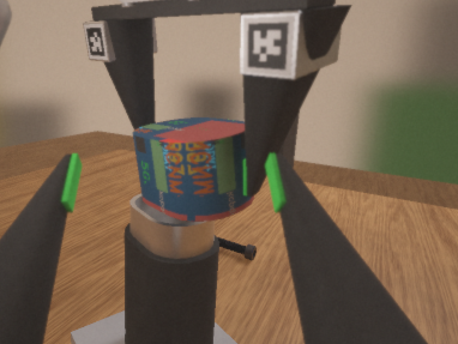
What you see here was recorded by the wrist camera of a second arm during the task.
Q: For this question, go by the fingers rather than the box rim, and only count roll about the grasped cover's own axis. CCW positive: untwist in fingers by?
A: +7°

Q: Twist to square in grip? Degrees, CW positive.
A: -7°

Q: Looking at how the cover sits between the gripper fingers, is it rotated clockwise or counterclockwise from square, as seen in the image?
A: Clockwise

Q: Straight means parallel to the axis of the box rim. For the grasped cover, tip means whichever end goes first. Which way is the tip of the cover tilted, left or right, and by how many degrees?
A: Right, 8 degrees

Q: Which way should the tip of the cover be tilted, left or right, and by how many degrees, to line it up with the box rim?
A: Left, 8 degrees

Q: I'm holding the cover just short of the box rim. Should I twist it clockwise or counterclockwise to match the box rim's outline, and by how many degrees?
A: Clockwise, 3 degrees.

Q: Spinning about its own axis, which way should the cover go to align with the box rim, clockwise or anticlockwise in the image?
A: It should go clockwise.

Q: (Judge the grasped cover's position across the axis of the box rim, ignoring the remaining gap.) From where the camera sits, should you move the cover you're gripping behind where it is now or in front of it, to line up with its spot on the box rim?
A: Behind

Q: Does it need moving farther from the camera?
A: Yes.

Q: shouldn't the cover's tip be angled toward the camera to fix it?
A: yes

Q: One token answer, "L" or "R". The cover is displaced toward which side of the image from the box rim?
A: R
